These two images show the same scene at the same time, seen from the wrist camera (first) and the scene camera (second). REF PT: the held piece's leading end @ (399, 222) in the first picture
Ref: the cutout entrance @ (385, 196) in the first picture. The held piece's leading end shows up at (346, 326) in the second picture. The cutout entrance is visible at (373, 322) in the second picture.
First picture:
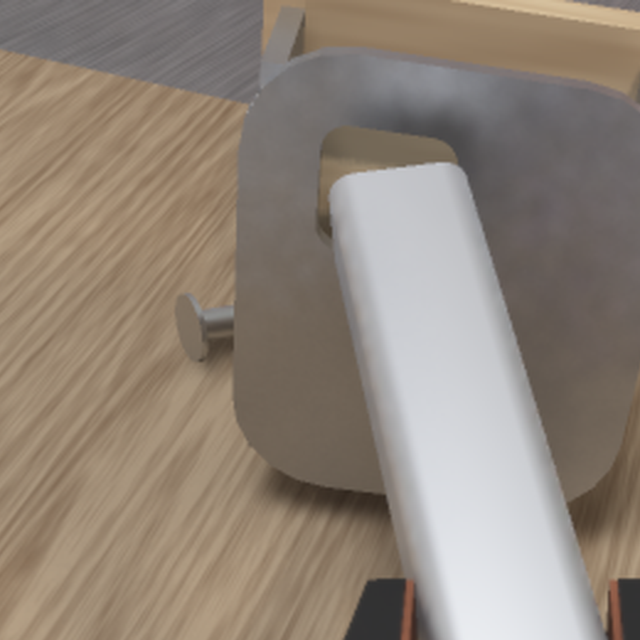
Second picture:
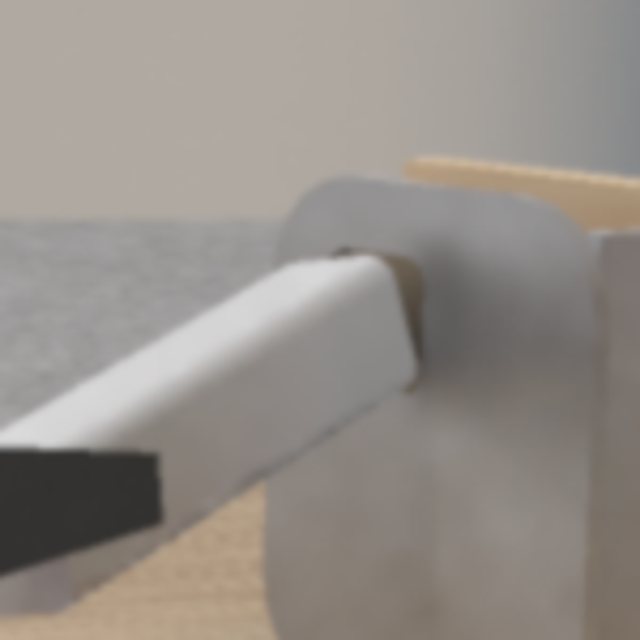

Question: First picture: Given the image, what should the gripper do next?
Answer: Tilt the held piece's back end 16 degrees left and 13 degrees to the near side, pivoting on its leading end. Turn it 9 degrees clockwise, as seen from its back end. Shift the held piece 2.2 mm left. Then push it straight in.
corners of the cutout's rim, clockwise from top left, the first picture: (322, 121), (461, 142), (445, 266), (314, 248)
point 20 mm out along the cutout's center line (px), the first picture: (372, 275)
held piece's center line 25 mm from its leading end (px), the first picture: (439, 375)
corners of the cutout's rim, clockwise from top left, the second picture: (327, 245), (425, 258), (420, 400), (323, 383)
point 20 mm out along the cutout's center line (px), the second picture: (246, 331)
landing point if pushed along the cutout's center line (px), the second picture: (386, 323)
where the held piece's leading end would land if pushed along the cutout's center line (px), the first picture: (403, 198)
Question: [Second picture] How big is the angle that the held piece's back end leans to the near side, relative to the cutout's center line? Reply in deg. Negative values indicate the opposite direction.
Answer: 13
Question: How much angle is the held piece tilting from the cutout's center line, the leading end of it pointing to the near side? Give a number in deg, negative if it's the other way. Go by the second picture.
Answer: -13
